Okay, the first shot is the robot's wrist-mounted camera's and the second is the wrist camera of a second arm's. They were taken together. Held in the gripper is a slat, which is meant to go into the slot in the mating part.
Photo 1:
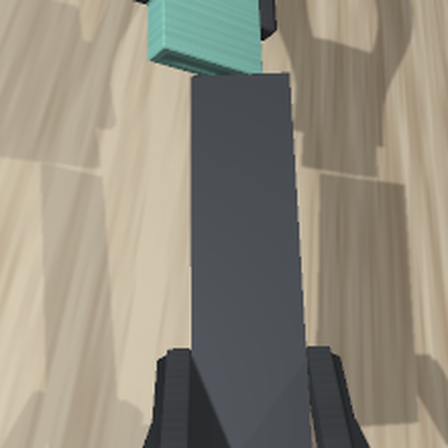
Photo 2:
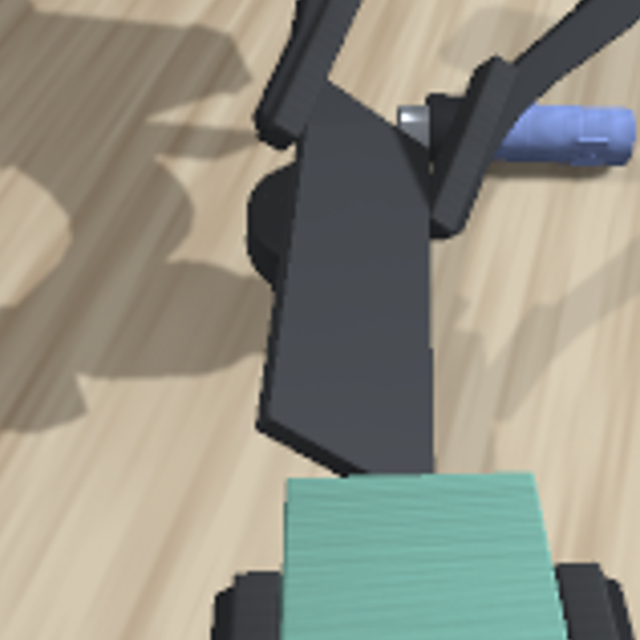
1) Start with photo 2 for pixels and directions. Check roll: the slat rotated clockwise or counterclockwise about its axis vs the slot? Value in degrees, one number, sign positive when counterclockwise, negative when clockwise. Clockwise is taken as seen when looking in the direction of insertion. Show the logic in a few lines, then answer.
Across its tip, its midline runs from (261, 423) to (428, 515)
Matched to the slot, that would run from (244, 469) to (450, 472)
So it's rolled about 37° counterclockwise
Answer: 37
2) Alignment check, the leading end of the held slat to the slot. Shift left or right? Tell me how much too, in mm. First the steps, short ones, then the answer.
Tip at (347, 470), slot at (409, 497)
Gap along the axis ≈ 1.5 mm
Pushed straight in, it lands at (347, 479)
Its miss has a component of 61.1 px left
Scale that way ≈ 8.23 px/mm
Offset = 61.1 / 8.23 = 7.4 mm
Answer: Right, 7.4 mm
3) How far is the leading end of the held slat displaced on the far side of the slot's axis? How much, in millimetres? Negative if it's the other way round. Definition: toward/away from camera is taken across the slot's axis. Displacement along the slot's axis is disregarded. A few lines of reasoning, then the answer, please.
Photo 2: tip at (347, 470), slot at (409, 497)
Photo 1: tip at (239, 76), slot at (207, 69)
Let g be the gap along the axis, d the offset away from photo 2's camera, and s the offset to the right in photo 2
s ≈ -7.4 mm
In photo 2 it looks 3.8 mm out along the axis: 0.67 g - 0.74 d - 0.03 s = 3.8
In photo 1 it looks 2.1 mm out along the axis: 0.89 g + 0.37 d - 0.28 s = 2.1
Solving: g = 1.5 mm, d = -3.5 mm
Answer: -3.5
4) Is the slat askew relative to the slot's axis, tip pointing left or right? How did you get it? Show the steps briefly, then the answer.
Tip at (347, 470)
50 mm back along its center line: (360, 242)
If it were straight, that would be at (341, 255)
The difference has a component of 19.4 px right
At about 6.55 px/mm, that's 19.4 / 6.55 = 3.0 mm
Its back end leans asin(3.0 / 50) = 3° that way, so its tip points left
Answer: Left
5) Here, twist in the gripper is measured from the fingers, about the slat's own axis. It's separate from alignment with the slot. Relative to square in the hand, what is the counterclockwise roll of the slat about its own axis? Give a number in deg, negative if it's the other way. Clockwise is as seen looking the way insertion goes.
2
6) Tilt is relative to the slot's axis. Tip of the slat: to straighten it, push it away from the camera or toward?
Toward
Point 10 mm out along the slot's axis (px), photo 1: (208, 106)
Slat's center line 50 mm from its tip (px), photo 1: (246, 269)
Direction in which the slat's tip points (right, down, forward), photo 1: [-0.02, -0.95, 0.31]
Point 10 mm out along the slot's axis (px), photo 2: (405, 445)
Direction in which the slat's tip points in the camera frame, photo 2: [-0.02, 0.63, -0.77]
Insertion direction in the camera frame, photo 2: [0.03, 0.60, -0.80]
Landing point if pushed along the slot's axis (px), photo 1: (239, 71)
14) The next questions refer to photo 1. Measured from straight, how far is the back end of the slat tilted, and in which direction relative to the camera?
4°, toward the camera
